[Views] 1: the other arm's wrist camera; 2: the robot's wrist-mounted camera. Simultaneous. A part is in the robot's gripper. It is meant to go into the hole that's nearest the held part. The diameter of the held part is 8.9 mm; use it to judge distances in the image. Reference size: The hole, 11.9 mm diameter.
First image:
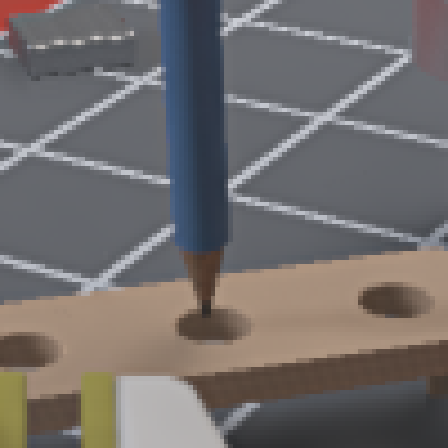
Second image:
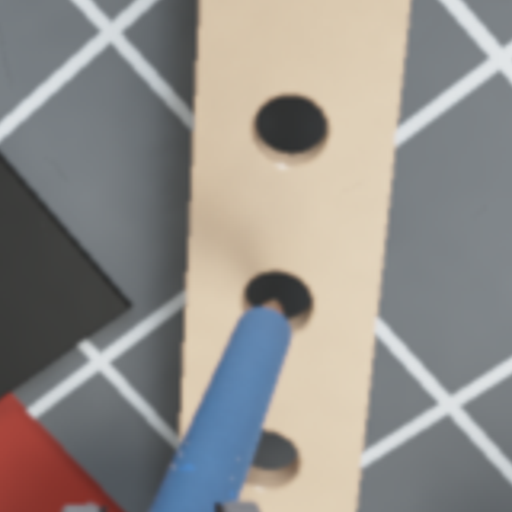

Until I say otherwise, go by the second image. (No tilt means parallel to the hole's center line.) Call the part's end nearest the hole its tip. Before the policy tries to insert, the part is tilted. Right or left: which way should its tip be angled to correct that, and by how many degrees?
Left, 5 degrees
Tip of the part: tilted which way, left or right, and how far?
5° to the right
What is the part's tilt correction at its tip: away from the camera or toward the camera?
The tip needs 3° toward the camera.
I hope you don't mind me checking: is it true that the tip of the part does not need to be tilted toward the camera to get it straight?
No
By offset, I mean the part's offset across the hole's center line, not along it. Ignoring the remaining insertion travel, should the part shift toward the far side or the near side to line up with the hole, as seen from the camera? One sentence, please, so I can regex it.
It should shift toward the far side.
